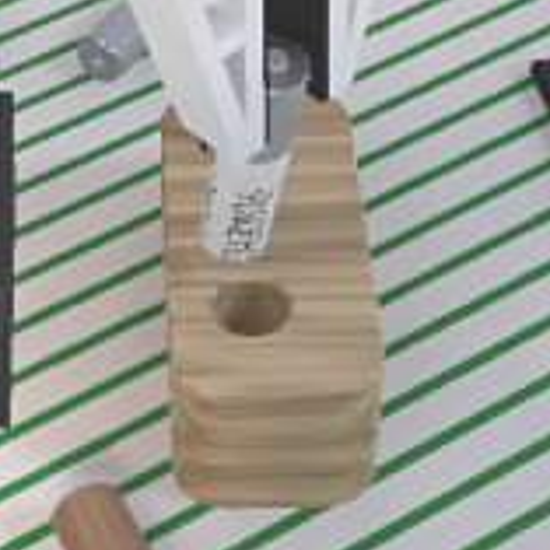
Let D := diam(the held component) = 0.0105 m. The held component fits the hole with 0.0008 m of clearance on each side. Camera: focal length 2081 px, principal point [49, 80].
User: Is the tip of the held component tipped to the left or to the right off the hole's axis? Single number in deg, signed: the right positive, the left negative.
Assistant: -7
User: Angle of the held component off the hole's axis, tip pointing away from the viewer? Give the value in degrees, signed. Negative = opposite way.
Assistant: 11
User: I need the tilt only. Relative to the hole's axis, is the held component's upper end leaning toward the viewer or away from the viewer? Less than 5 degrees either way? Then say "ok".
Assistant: toward
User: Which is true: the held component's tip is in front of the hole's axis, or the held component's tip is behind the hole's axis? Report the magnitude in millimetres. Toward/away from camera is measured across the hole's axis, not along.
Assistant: behind, 3.8 mm
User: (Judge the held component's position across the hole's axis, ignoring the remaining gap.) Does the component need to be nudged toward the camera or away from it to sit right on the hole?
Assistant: Toward it
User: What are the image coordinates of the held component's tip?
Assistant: [232, 235]
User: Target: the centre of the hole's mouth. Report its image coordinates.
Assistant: [250, 304]
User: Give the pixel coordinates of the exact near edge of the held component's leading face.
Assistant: [231, 262]
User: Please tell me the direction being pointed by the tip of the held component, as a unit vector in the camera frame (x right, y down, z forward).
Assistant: [-0.06, 0.61, 0.79]
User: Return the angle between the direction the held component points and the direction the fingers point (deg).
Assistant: 13 degrees
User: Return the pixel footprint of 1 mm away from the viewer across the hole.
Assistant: 4.7
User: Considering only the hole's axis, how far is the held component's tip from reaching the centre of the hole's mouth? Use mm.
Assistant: 11.5 mm
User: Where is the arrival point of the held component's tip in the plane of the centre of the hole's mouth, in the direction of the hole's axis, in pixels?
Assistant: [232, 286]
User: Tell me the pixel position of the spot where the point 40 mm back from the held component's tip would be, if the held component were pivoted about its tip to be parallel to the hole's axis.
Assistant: [234, 39]
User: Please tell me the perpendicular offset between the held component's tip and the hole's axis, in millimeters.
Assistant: 4.8 mm
